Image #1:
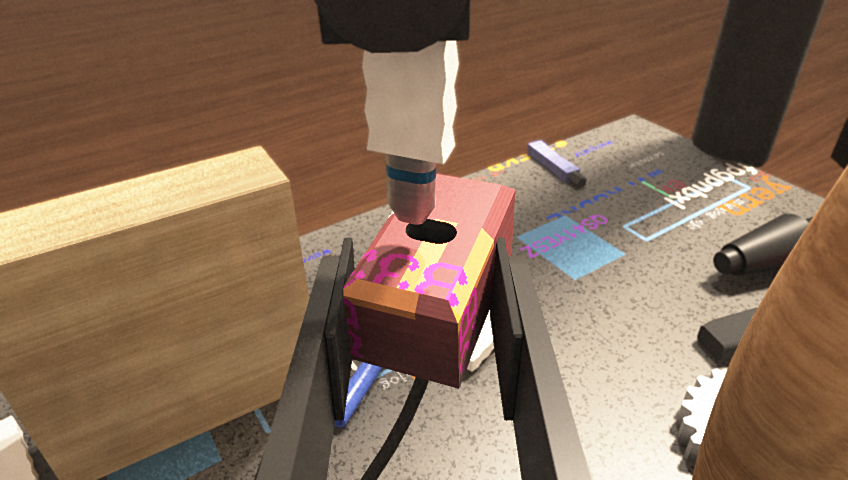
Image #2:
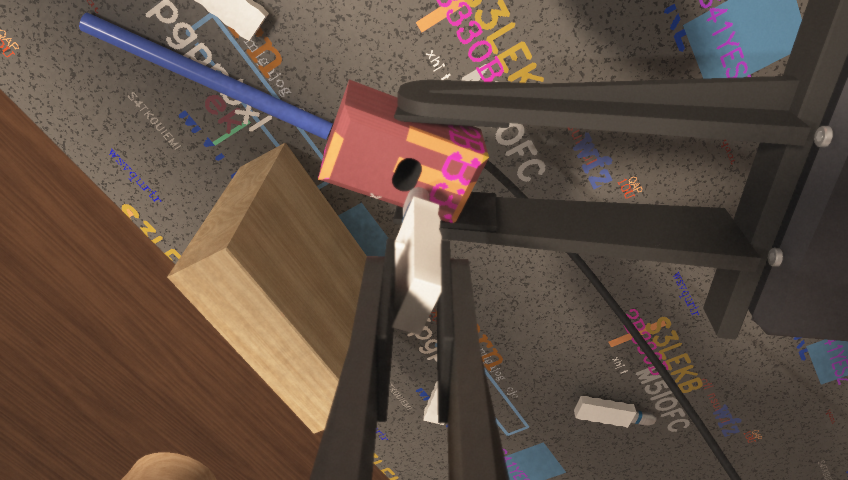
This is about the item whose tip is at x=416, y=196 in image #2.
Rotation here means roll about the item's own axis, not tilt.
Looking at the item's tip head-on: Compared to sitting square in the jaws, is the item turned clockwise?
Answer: no
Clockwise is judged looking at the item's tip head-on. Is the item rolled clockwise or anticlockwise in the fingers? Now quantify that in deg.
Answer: 18.8° anticlockwise
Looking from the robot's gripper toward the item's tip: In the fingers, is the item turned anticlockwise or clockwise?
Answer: clockwise
